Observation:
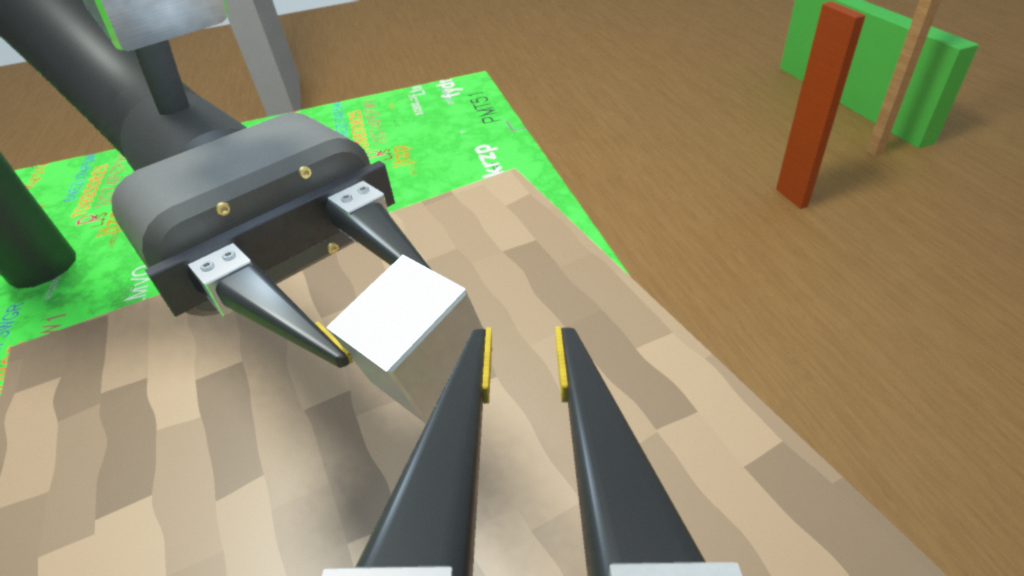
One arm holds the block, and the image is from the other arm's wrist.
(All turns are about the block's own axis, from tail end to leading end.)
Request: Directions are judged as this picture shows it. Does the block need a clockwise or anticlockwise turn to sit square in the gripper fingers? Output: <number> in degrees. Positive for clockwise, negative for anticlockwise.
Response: 12
